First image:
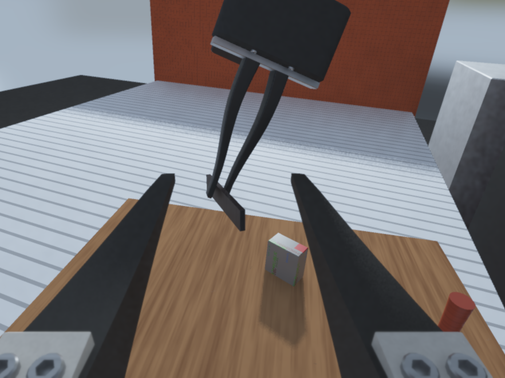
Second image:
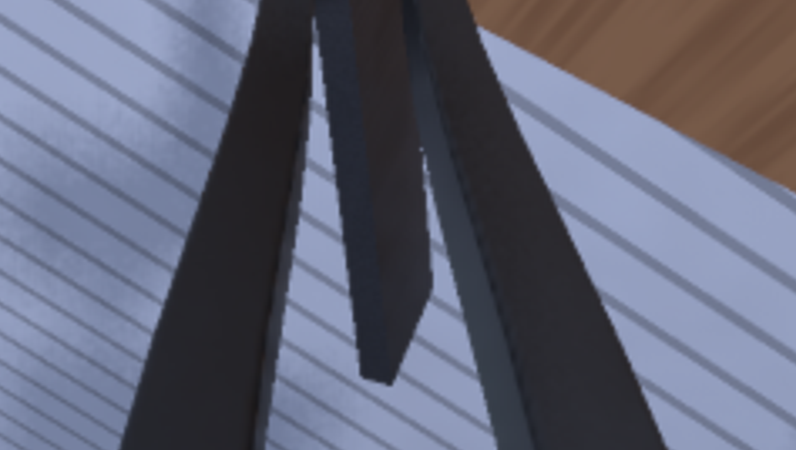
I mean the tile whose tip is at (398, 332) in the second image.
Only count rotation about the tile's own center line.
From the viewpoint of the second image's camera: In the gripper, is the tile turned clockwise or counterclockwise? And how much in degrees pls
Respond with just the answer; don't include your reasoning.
clockwise, 23 deg

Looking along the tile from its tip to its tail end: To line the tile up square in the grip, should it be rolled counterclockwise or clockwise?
clockwise

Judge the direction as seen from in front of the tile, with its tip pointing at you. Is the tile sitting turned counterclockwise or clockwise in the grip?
counterclockwise
